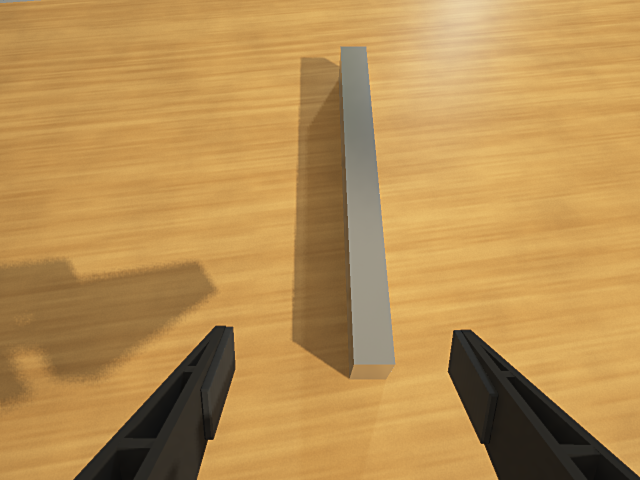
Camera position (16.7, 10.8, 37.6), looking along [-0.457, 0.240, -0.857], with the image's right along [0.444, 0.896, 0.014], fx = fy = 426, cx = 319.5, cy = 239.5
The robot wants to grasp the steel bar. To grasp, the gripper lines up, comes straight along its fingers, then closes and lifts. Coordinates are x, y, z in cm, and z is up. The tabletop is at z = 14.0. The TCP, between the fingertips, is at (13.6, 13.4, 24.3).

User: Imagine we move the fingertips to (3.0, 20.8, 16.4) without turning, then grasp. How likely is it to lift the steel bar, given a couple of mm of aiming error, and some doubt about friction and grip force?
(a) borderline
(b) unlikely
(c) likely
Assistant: a

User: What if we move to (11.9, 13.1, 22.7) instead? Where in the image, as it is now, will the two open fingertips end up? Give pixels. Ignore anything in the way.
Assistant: (217, 324) and (404, 327)

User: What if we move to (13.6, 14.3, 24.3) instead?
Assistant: (263, 334) and (474, 337)

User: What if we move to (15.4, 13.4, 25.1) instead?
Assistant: (253, 395) and (495, 399)

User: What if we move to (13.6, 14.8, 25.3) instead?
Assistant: (274, 316) and (498, 320)
